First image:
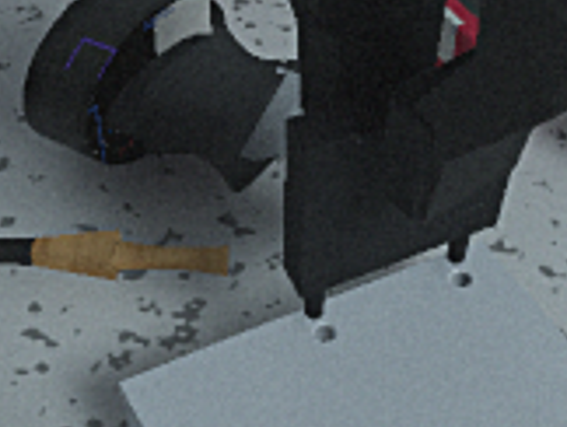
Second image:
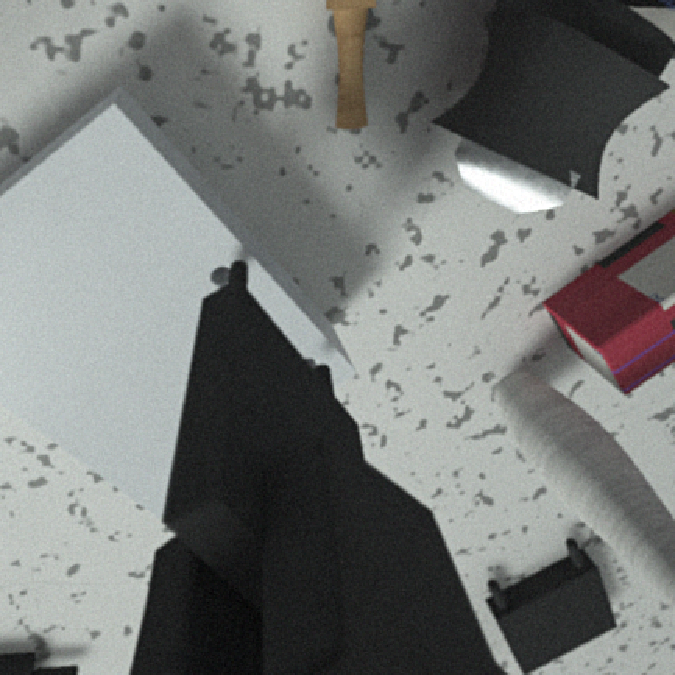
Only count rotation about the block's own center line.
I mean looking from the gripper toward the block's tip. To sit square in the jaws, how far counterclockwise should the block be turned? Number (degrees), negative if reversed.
12

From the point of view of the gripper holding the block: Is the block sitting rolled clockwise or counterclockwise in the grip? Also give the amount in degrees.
clockwise, 12°
